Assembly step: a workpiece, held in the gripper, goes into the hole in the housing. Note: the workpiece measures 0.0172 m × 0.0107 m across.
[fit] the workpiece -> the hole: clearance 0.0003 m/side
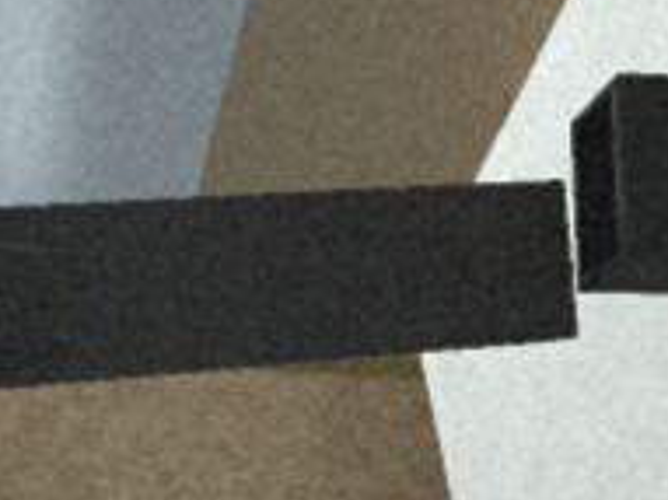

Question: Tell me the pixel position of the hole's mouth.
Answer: [594, 186]
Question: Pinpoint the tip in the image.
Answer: [553, 264]
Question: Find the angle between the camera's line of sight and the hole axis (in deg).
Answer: 68.9
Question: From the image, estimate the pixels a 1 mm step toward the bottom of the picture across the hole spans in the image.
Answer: 9.3
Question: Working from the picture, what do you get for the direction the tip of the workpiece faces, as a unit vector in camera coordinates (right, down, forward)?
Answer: [0.96, -0.09, 0.26]
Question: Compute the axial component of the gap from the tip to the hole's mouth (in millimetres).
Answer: 4
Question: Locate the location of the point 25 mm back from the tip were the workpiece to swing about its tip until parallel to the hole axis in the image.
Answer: [330, 256]
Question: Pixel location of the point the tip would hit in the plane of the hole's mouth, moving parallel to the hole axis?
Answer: [584, 265]
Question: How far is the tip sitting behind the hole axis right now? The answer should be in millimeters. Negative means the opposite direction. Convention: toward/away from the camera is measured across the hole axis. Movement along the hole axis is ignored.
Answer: 1
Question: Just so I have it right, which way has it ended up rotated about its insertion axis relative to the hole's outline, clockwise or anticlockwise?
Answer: Clockwise
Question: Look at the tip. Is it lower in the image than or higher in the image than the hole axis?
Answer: Lower
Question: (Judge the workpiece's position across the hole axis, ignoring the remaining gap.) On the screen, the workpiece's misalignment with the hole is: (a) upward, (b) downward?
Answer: (b) downward
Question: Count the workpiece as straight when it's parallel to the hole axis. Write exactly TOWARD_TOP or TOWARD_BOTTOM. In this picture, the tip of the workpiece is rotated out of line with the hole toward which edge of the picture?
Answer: TOWARD_TOP
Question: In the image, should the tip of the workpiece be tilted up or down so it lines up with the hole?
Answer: down
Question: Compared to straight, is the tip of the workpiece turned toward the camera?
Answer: No
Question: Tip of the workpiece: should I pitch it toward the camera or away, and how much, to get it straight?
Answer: Toward, 5.8°
